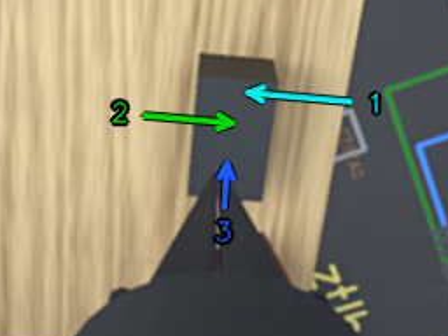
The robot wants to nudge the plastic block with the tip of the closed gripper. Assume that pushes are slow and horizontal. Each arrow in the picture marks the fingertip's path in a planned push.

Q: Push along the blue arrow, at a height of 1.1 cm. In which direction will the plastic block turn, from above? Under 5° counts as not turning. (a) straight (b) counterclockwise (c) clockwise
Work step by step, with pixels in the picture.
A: The push goes from [224, 207] to [227, 164].
In the picture, it goes mostly up.
The center of mass is at [230, 126].
The push's line passes through the center of mass.
Pushing up, through the center of mass, slides it with almost no turn.
Answer: a
